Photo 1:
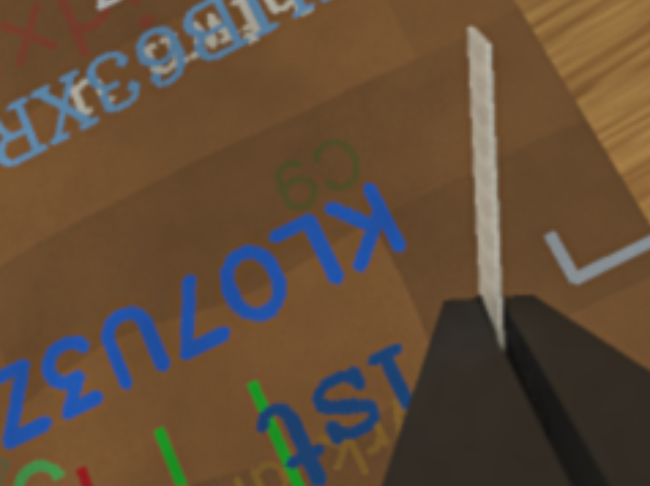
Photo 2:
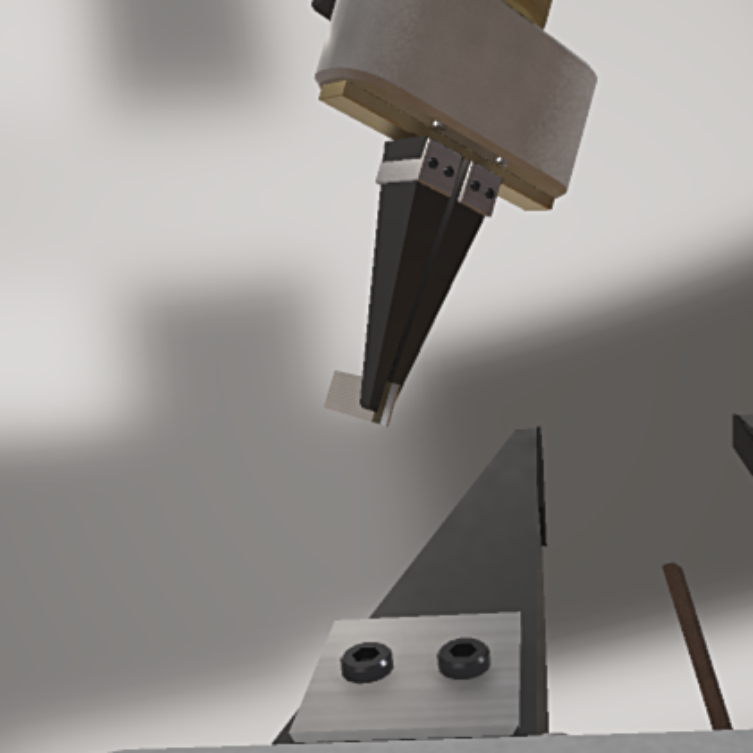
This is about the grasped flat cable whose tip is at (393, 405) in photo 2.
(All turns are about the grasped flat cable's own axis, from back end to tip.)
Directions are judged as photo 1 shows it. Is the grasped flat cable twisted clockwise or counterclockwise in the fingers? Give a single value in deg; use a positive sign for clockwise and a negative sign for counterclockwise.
-0.7
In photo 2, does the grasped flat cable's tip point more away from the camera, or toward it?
Toward
